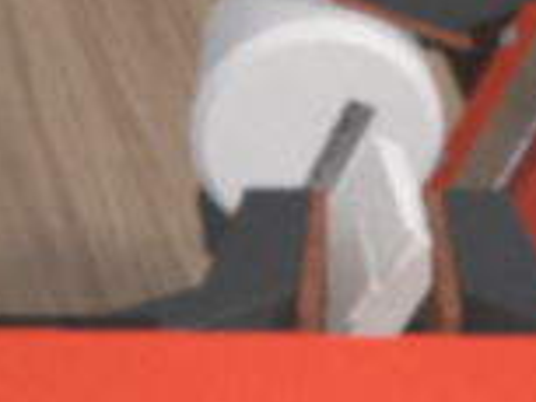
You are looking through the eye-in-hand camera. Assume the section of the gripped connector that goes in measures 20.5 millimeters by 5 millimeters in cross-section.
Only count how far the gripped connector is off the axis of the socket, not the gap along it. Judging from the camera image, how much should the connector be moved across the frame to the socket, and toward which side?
1.8 mm toward the left
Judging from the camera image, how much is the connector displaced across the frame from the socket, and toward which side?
1.8 mm toward the right
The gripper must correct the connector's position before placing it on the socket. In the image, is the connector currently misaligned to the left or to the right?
To the right
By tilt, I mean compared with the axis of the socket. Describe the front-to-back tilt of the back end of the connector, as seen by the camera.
Leaning toward the camera
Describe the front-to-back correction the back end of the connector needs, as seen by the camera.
Leaning away from the camera
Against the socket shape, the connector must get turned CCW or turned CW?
CCW
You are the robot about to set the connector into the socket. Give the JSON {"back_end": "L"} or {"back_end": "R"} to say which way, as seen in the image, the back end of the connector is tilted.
{"back_end": "R"}
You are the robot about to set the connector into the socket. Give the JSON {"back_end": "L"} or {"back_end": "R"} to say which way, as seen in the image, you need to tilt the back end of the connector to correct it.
{"back_end": "L"}
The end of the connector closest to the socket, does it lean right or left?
It leans left.
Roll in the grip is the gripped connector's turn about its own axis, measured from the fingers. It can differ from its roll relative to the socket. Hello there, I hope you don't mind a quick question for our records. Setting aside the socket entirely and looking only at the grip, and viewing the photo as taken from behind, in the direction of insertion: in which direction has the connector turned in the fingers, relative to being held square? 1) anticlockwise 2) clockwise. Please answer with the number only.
2
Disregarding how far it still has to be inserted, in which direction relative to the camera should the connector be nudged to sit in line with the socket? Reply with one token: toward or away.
away
